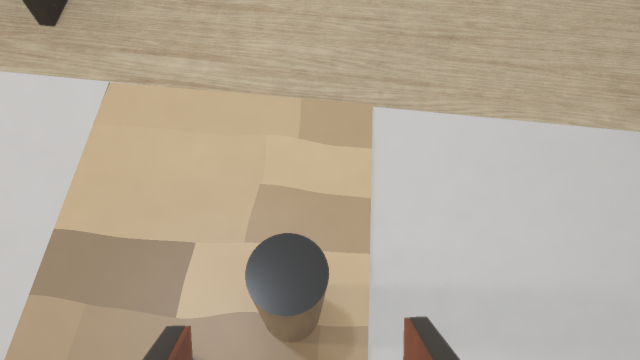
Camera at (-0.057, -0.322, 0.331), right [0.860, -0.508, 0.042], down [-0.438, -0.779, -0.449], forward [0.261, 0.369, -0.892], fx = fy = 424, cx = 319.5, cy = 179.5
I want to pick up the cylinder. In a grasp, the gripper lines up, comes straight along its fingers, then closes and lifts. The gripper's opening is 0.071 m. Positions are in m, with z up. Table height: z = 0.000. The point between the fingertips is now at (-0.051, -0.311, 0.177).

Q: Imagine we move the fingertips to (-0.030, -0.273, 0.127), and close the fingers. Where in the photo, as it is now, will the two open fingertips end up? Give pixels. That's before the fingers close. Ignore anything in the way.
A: (224, 267) and (369, 262)

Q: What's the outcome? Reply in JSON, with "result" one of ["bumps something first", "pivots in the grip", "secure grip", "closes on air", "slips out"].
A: {"result": "closes on air"}

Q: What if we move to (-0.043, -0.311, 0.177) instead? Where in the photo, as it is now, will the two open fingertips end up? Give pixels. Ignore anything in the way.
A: (216, 342) and (422, 334)

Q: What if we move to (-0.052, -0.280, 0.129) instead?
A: (188, 303) and (342, 297)
